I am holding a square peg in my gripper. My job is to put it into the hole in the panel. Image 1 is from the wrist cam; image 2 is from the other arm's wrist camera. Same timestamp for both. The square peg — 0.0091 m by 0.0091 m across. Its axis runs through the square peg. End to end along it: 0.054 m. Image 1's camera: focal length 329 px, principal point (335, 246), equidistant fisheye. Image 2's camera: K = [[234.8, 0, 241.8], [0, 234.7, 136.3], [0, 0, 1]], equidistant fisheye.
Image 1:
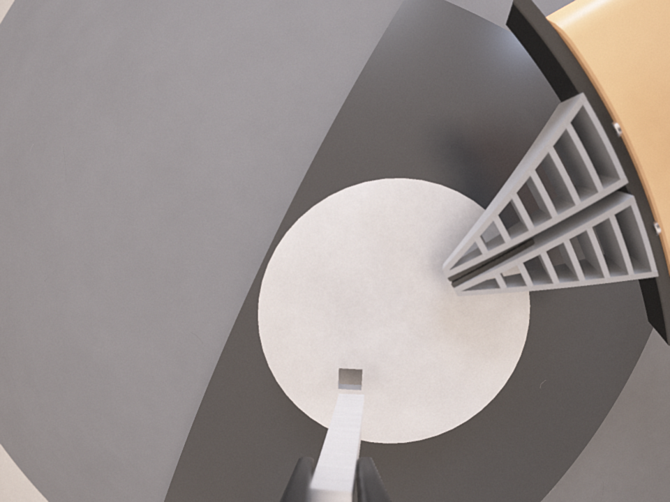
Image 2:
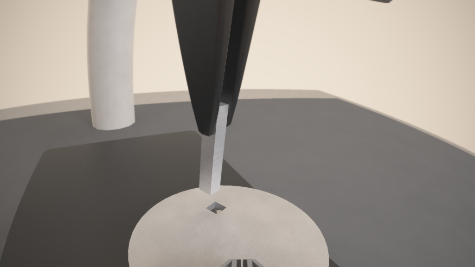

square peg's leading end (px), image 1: (351, 405)
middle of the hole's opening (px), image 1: (350, 379)
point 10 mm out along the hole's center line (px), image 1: (348, 390)
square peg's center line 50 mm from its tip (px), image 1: (333, 492)
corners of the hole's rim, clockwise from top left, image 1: (338, 368), (362, 369), (361, 390), (338, 389)
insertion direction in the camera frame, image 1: [0.10, -0.03, 0.99]
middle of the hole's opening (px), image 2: (216, 207)
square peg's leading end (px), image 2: (209, 189)
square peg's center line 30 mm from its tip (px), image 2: (212, 145)
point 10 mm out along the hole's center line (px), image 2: (216, 195)
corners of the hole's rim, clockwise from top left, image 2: (205, 208), (215, 201), (226, 207), (217, 214)
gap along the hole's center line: 13.5 mm
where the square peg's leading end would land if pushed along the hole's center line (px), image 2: (209, 205)
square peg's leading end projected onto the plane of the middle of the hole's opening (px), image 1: (353, 389)
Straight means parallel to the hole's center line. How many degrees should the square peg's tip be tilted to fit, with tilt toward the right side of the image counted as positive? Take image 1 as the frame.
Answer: -2°
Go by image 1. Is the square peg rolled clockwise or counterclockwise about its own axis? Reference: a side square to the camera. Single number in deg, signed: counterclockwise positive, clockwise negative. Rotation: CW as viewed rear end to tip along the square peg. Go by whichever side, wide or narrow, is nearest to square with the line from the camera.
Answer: 8
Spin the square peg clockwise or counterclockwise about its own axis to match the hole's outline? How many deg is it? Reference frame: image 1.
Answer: clockwise, 2°
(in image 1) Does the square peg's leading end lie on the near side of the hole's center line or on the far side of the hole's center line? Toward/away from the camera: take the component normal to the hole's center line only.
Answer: far side
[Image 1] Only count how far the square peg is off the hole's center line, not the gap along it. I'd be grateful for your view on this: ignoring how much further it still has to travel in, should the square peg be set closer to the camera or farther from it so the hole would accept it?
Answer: closer
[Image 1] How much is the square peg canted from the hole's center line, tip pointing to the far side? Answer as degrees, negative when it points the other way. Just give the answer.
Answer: 3
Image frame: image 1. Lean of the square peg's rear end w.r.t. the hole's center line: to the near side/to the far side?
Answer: near side
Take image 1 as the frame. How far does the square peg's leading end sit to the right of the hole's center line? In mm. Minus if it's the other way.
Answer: 1.9
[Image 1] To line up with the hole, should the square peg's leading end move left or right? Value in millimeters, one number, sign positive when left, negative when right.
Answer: 1.9
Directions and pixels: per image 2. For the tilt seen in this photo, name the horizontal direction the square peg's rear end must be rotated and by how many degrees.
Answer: Left, 3°
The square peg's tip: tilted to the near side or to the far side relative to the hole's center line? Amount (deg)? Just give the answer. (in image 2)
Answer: far side, 1°
